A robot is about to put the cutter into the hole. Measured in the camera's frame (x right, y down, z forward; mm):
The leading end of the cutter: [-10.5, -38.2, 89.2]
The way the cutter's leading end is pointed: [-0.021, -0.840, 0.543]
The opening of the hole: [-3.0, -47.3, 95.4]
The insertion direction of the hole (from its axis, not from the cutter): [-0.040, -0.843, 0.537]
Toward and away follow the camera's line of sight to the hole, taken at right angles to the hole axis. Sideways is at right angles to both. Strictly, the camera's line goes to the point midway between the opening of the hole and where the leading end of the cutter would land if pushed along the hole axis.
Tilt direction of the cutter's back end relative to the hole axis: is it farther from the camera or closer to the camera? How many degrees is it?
Closer, 0.3°

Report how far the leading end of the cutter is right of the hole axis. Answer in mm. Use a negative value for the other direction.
-8

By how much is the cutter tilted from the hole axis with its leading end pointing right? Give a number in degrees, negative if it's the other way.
1.1
